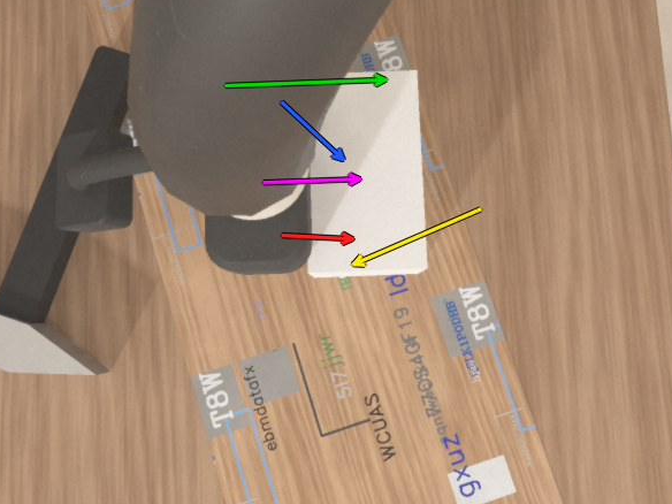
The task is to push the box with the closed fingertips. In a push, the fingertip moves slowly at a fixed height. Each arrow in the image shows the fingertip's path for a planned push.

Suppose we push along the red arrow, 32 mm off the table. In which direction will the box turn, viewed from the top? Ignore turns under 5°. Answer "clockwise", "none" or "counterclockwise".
counterclockwise
